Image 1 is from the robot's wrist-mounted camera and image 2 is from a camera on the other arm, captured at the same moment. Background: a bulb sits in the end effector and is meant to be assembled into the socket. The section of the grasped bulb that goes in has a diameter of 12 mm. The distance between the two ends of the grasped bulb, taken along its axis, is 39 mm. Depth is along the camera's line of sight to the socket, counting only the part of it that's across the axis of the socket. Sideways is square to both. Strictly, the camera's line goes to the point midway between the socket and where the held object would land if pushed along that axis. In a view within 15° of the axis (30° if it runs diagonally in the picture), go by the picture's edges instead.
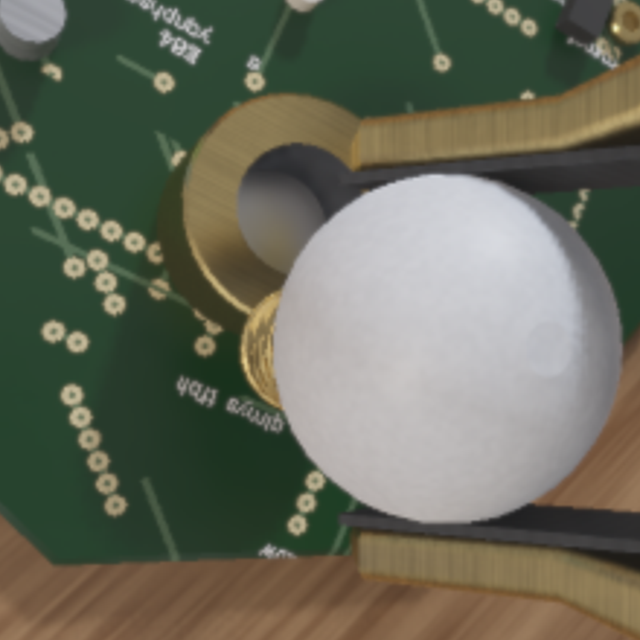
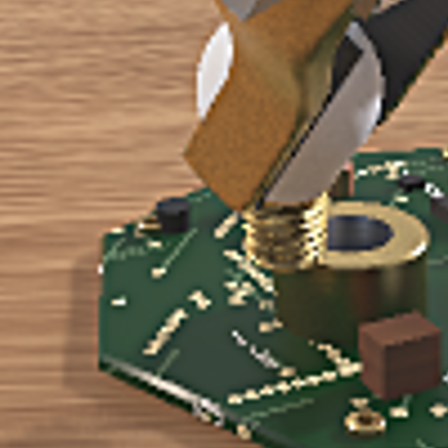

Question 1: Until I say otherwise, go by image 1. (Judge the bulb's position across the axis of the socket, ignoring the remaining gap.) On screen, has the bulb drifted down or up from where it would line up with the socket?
Down

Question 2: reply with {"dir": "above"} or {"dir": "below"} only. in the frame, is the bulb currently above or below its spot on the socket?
{"dir": "below"}

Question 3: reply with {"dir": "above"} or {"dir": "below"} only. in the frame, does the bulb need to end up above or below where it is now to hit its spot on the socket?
{"dir": "above"}

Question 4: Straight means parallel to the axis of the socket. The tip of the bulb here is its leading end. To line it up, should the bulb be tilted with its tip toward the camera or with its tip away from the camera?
Tilt it 4° with its tip away from the camera.

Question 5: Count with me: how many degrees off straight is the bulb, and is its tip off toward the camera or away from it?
4 degrees, toward the camera.

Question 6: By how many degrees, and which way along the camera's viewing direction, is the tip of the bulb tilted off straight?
4° toward the camera

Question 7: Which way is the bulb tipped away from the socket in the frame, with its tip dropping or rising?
rising

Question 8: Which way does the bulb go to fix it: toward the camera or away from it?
Away from the camera, 7 mm.
